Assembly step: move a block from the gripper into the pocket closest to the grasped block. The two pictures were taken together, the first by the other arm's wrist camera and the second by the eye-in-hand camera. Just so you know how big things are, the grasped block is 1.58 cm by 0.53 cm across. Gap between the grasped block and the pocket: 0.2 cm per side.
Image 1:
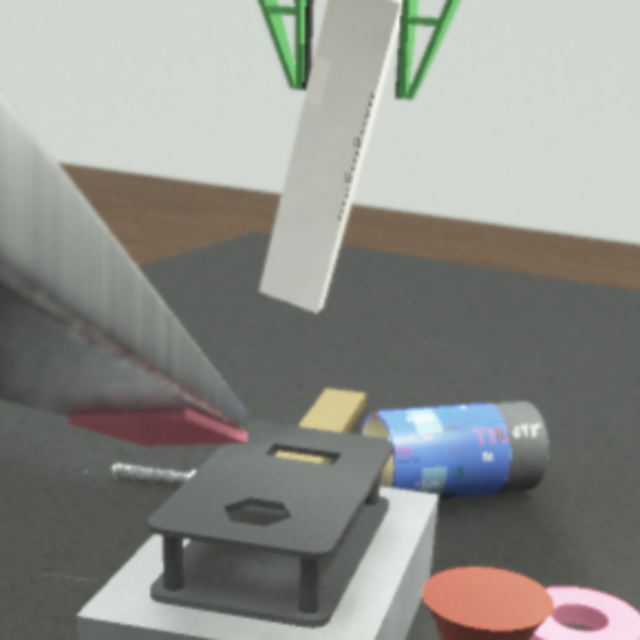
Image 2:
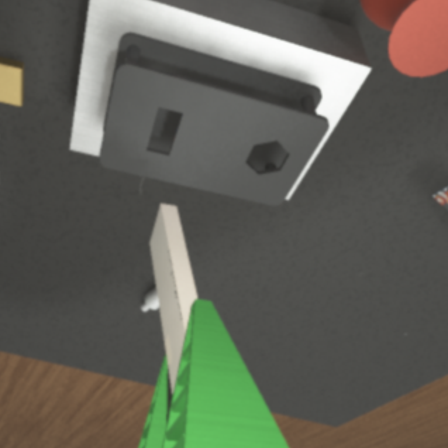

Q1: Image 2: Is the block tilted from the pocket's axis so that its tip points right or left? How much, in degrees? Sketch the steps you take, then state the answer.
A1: Tip at [162, 223]
50 mm back along its center line: [182, 330]
If it were straight, that would be at [157, 354]
The difference has a component of 23.0 px right
At about 3.62 px/mm, that's 23.0 / 3.62 = 6.4 mm
Its rear end leans asin(6.4 / 50) = 7° that way, so its tip points left
=> 7° left
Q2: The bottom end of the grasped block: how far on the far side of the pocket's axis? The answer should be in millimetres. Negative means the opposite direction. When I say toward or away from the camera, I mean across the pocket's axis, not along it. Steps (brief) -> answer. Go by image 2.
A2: Image 2: tip at [162, 223], pocket at [164, 132]
Image 1: tip at [290, 301], pocket at [303, 453]
Let g be the gap along the axis, d the offset away from image 2's camera, and s the offset to the right in image 2
s ≈ 0.7 mm
In image 2 it looks 28.9 mm out along the axis: 0.61 g + 0.79 d = 28.9
In image 1 it looks 38.5 mm out along the axis: 0.93 g + 0.01 d - 0.36 s = 38.5
Solving: g = 41.6 mm, d = 4.4 mm
=> +4.4
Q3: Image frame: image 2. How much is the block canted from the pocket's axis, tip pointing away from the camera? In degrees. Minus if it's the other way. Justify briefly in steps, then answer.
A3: If it were straight, the block would be seen about 47° from end-on
It's seen about 35° from end-on
Its rear end leans 47 - 35 = 12° closer to the camera, so its tip points farther from the camera
=> +12
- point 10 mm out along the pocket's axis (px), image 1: [304, 419]
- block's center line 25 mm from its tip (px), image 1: [314, 205]
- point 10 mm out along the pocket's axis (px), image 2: [163, 150]
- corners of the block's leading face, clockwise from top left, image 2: [162, 204], [173, 206], [163, 241], [152, 240]
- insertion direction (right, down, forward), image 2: [0.01, -0.84, 0.55]
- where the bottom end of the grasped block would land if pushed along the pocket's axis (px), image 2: [165, 143]
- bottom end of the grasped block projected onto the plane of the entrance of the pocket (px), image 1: [286, 453]
